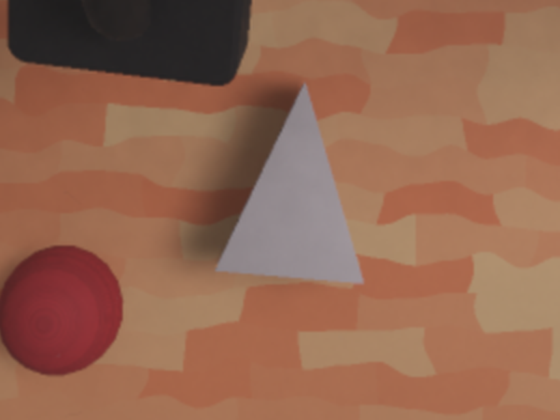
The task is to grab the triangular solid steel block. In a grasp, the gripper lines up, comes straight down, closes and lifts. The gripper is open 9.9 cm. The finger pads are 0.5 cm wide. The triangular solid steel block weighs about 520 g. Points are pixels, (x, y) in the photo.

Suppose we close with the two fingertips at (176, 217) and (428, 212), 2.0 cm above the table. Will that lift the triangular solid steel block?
Yes
